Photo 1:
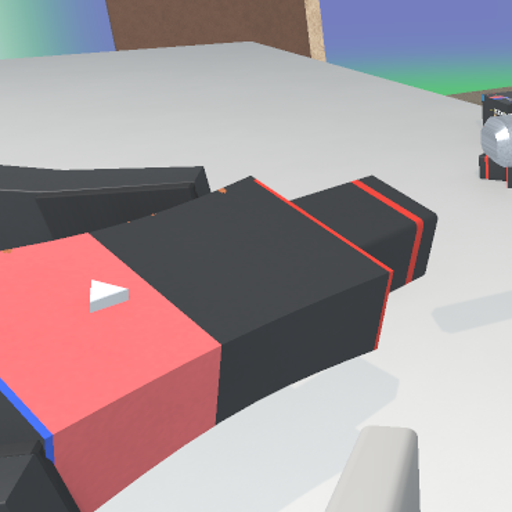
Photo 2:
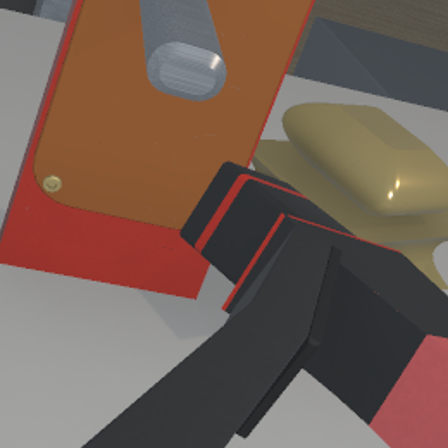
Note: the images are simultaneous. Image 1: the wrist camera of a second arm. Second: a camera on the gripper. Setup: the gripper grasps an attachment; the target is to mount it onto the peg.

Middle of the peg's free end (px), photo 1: [488, 143]
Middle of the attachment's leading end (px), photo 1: [398, 224]
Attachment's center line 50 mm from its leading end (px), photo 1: [129, 334]
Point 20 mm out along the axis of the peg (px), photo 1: [394, 155]
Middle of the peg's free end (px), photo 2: [188, 76]
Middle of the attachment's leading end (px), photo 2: [235, 208]
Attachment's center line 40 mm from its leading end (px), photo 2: [411, 353]
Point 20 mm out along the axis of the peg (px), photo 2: [197, 126]
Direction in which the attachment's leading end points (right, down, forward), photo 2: [-0.72, -0.48, 0.50]
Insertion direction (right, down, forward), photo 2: [-0.30, -0.44, 0.85]
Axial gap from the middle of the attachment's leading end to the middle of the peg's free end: 23 mm
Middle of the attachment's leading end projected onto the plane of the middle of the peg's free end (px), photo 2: [221, 145]
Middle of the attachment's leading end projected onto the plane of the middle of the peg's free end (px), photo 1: [508, 205]
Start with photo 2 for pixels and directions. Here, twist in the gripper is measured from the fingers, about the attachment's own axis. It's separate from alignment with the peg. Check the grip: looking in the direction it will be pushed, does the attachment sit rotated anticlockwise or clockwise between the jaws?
It sits rotated anticlockwise between the jaws.
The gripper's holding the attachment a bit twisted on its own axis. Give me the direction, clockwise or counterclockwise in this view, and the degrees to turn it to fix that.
Clockwise, 3°
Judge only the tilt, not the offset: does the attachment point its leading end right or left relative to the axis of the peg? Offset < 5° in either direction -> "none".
Left
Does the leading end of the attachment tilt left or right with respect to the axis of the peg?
Left
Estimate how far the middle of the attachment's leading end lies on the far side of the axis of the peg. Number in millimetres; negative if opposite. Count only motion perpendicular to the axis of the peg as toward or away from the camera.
14
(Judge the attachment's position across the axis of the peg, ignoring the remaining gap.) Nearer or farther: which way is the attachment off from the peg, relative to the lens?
Farther
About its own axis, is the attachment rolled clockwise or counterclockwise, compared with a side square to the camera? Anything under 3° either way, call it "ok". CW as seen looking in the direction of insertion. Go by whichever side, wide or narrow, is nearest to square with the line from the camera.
Counterclockwise
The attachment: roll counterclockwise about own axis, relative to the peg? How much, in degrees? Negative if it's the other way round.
-17
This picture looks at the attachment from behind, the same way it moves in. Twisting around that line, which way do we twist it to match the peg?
Counterclockwise.
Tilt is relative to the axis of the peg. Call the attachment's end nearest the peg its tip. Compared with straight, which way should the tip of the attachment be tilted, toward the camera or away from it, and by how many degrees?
Away from the camera, 15°
